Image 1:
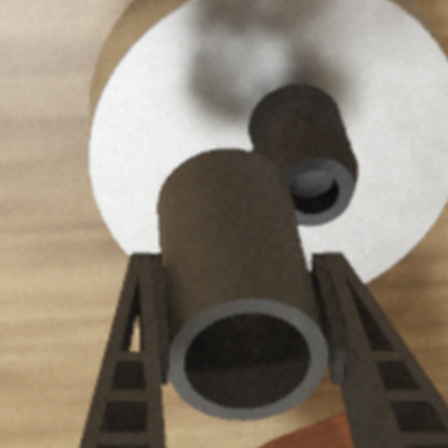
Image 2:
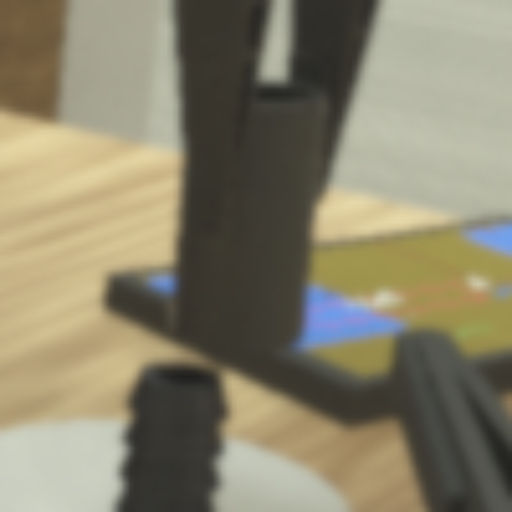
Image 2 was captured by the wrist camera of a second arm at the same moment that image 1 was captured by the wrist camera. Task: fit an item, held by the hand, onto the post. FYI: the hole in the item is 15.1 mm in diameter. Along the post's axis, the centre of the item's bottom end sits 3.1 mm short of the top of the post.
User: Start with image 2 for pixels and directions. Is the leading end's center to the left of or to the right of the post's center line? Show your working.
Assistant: Leading end at (236, 332), post at (181, 374)
Gap along the axis ≈ 3.1 mm
Pushed straight on, it lands at (233, 353)
Its miss has a component of 49.6 px to the right
Scale that way ≈ 7.27 px/mm
Offset = 49.6 / 7.27 = 6.8 mm
Answer: right
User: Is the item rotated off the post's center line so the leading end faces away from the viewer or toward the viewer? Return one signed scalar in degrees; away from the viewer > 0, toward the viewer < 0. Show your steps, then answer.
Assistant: If it were straight, the item would be seen about 72° from end-on
It's seen about 73° from end-on
Its rear end leans 73 - 72 = 1° away from the viewer, so its leading end points toward the viewer
Answer: -1
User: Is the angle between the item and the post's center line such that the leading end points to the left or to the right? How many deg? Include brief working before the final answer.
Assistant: Leading end at (236, 332)
30 mm back along its center line: (254, 122)
If it were straight, that would be at (262, 124)
The difference has a component of 8.5 px to the left
At about 7.44 px/mm, that's 8.5 / 7.44 = 1.1 mm
Its rear end leans asin(1.1 / 30) = 2° that way, so its leading end points to the right
Answer: 2 degrees right
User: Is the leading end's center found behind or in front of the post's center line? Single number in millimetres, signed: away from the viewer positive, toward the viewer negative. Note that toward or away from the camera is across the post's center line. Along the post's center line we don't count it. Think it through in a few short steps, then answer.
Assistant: Image 2: leading end at (236, 332), post at (181, 374)
Image 1: leading end at (223, 204), post at (314, 193)
Let g be the gap along the axis, d the offset away from image 2's camera, and s the offset to the right in image 2
s ≈ 6.8 mm
In image 2 it looks 6.7 mm out along the axis: 0.94 g + 0.33 d = 6.7
In image 1 it looks -12.5 mm across the axis (right is positive): -0.98 d - 0.21 s = -12.5
Solving: g = 3.2 mm, d = 11.3 mm
Answer: +11.3
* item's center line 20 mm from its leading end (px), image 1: (236, 289)
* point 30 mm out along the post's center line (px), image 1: (349, 315)
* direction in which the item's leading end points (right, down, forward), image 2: [-0.04, 0.95, 0.32]
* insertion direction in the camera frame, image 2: [-0.07, 0.93, 0.35]
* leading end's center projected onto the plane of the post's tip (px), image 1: (221, 193)
